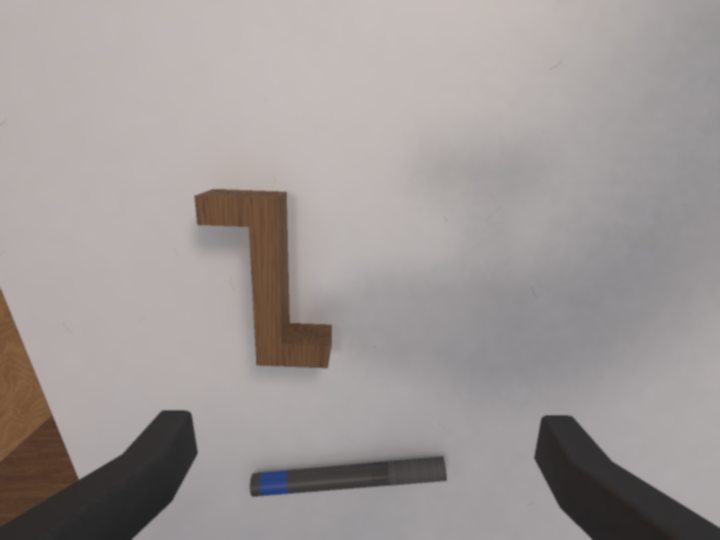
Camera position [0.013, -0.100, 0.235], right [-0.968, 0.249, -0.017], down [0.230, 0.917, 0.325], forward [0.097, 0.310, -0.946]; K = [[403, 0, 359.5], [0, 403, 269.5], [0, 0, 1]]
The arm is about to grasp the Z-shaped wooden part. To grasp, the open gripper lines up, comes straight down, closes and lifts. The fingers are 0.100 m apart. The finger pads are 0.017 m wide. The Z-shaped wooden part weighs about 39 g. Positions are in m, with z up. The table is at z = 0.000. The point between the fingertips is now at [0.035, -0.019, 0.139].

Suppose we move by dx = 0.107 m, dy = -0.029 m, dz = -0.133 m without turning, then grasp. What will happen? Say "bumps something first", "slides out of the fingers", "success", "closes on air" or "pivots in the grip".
bumps something first

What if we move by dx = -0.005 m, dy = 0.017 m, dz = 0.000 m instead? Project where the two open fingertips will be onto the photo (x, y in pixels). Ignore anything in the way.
[229, 475] and [558, 480]

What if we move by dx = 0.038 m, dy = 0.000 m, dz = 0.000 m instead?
[78, 457] and [408, 462]

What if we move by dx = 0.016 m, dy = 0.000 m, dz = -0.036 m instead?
[194, 375] and [457, 378]

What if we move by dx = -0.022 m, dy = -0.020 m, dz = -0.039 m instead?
[274, 303] and [550, 305]

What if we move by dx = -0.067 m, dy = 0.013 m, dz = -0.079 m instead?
[405, 309] and [618, 311]

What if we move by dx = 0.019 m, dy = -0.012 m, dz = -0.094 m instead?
[225, 291] and [422, 293]

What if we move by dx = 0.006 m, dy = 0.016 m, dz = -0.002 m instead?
[197, 475] and [520, 480]

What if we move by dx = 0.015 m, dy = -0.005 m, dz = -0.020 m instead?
[172, 388] and [468, 392]
